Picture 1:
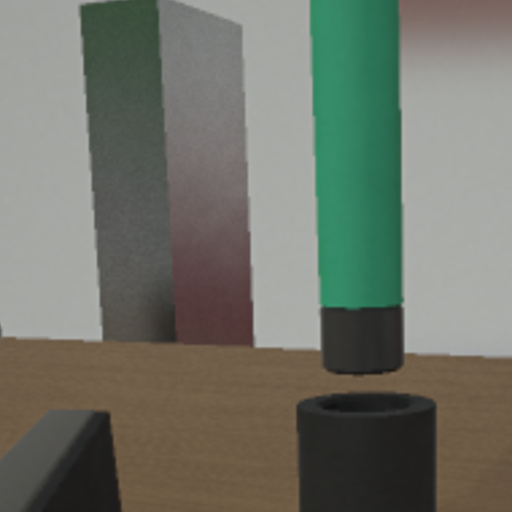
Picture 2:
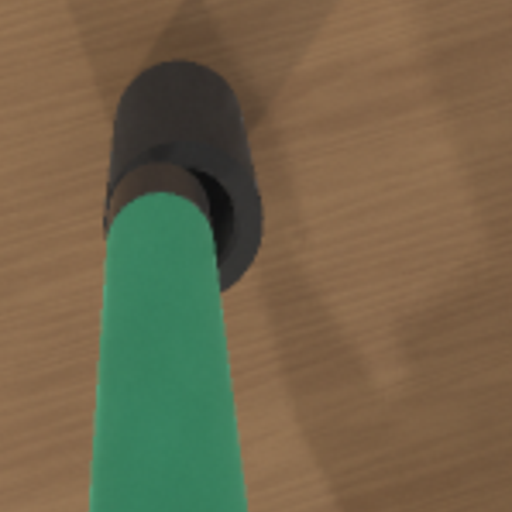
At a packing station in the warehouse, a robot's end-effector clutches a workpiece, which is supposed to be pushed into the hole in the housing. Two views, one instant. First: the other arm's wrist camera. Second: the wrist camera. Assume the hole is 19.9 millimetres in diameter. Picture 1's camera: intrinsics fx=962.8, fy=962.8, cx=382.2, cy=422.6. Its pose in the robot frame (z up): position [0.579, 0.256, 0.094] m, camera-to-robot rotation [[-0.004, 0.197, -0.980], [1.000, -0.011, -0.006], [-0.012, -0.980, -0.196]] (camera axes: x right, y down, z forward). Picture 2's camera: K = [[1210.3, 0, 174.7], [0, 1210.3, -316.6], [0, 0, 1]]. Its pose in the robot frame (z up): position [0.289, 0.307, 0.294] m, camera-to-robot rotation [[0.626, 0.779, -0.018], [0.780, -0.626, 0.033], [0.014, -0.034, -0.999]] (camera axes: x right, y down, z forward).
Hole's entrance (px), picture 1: [366, 403]
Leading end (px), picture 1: [363, 368]
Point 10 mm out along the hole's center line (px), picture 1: [365, 358]
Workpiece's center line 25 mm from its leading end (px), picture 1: [360, 257]
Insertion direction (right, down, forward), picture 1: [0.01, 0.98, 0.20]
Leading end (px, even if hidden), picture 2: [159, 210]
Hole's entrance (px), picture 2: [183, 221]
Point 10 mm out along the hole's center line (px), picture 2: [184, 243]
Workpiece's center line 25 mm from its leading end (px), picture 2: [161, 274]
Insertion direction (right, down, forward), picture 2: [-0.01, 0.03, 1.00]
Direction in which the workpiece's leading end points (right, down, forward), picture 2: [-0.03, 0.01, 1.00]
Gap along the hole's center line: 6.8 mm
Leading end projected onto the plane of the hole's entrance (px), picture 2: [159, 196]
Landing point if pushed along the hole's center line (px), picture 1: [363, 398]
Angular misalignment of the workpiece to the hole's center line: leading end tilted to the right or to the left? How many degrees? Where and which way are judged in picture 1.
0°
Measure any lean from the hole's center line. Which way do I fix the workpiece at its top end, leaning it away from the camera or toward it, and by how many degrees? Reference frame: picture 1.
Away from the camera, 2°
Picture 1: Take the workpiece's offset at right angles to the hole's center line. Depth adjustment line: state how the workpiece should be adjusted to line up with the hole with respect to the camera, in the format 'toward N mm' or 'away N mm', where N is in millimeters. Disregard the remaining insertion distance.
toward 6.7 mm
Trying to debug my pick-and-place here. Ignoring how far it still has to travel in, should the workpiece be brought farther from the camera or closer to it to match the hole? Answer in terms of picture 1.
Closer
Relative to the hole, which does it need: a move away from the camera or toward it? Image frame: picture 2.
away
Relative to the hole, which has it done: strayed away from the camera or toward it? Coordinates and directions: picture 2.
toward
